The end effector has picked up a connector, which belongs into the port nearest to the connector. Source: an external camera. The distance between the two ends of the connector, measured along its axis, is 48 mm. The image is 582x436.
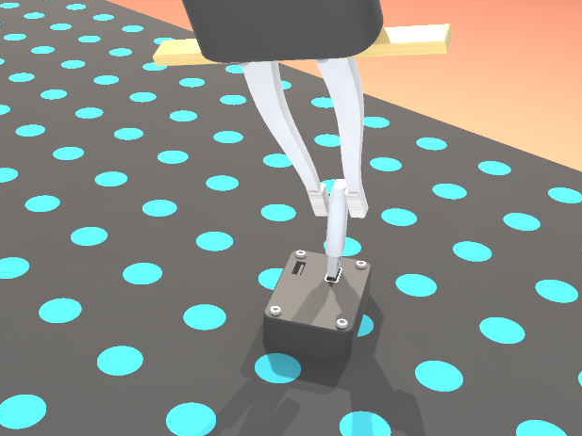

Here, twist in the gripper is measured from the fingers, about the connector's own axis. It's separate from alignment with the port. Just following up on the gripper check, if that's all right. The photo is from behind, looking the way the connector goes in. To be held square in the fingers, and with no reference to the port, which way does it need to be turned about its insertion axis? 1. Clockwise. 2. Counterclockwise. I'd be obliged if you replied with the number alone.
1
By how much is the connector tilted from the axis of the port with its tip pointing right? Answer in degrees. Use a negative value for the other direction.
-0.1
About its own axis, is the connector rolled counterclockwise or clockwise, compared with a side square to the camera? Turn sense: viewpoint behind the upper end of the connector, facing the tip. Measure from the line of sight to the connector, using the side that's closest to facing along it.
Clockwise
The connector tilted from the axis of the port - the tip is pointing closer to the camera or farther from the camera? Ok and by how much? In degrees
Closer, 0.2 degrees
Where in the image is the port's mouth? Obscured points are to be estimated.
(333,274)
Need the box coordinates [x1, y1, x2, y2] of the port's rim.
[325, 266, 341, 282]
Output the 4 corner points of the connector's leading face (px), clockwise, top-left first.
(331,263), (340,265), (335,278), (326,276)
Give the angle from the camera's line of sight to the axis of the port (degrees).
57.0 degrees
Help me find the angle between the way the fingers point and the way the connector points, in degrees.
21.9 degrees
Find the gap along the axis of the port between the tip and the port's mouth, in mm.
2 mm
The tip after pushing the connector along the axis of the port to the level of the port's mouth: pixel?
(333,274)
